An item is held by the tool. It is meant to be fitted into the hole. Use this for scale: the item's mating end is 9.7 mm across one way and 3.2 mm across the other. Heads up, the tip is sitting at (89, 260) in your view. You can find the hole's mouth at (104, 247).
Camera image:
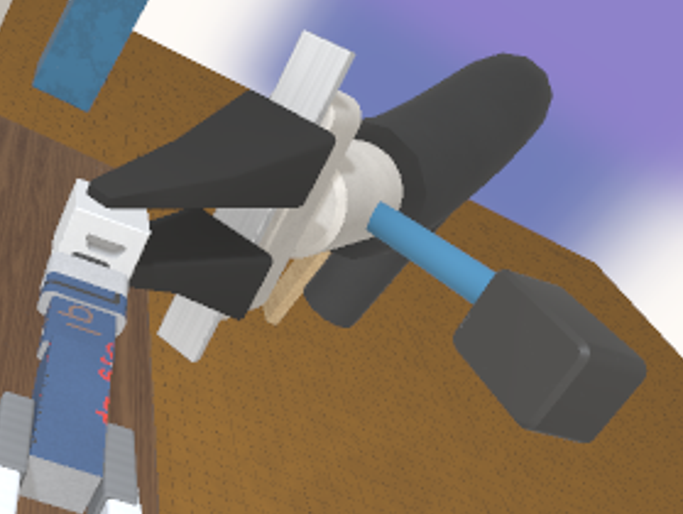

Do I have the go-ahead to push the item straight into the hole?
No. Tilt the item's back end 4 deg to the right and 7 deg toward the viewer, pivoting on its tip. Shift the item 3.7 mm to the right and 2.4 mm away from the viewer. Then slide it straight in.
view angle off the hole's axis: 26 deg
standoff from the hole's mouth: 12.2 mm
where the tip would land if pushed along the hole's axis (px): (89, 239)
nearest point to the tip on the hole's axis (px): (104, 269)
